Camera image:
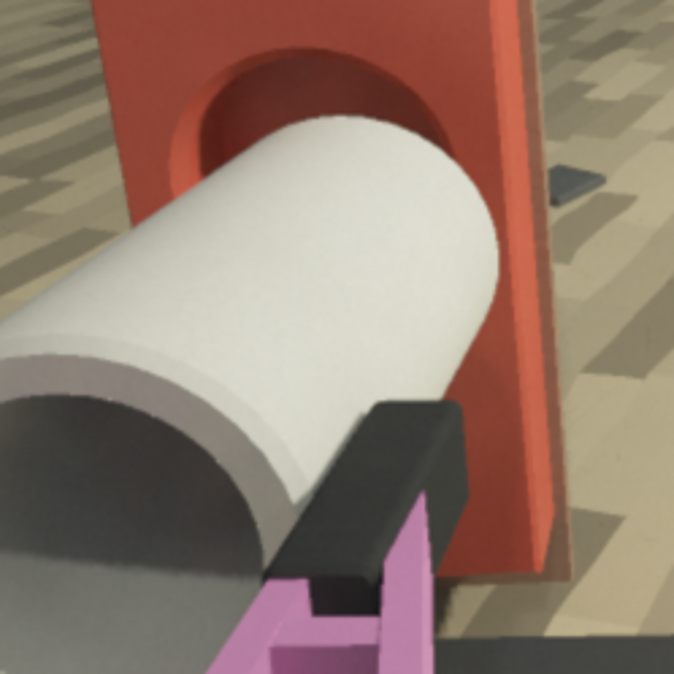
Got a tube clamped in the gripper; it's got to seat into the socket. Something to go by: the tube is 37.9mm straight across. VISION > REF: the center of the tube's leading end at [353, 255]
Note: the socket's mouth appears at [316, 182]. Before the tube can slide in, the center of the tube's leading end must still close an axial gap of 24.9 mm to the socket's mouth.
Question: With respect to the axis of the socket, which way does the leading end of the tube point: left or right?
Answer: right

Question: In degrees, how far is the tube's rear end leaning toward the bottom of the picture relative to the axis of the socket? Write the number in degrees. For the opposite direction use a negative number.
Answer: -4

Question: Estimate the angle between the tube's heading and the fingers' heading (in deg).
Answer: 1

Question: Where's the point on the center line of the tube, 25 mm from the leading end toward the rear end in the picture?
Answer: [277, 339]

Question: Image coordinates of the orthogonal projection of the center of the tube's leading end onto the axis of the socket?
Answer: [256, 254]

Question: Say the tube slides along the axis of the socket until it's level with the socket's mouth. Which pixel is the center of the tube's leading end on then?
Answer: [400, 183]

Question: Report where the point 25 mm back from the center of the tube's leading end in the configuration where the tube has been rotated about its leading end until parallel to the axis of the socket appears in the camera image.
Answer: [288, 353]

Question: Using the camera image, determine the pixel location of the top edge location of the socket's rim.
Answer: [300, 60]

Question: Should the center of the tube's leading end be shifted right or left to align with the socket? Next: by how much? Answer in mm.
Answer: 12.3 mm left

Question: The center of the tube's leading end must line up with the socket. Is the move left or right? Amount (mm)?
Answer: 12.3 mm left

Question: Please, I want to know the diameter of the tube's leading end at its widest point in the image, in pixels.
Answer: 295

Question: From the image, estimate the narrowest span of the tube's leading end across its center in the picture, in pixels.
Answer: 263

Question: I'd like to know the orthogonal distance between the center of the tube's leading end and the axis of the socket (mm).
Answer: 12.3
